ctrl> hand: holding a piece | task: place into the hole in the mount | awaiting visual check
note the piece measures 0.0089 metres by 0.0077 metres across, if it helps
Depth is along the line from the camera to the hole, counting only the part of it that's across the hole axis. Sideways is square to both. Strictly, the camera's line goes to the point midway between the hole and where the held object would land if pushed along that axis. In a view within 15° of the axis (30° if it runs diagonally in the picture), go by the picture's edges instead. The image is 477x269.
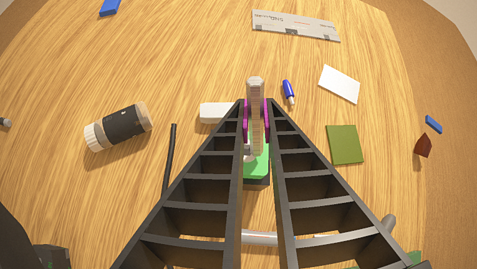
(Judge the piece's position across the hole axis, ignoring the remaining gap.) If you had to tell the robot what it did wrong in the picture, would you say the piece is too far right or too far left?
I'd say it's too far right.

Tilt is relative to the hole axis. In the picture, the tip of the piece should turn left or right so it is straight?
left

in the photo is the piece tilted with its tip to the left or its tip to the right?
right

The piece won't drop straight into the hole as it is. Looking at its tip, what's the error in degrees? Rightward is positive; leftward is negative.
+15°

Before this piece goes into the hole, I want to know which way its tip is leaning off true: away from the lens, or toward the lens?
Toward the lens

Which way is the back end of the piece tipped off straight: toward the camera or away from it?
The back end is tipped away from the camera.

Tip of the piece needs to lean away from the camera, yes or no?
Yes
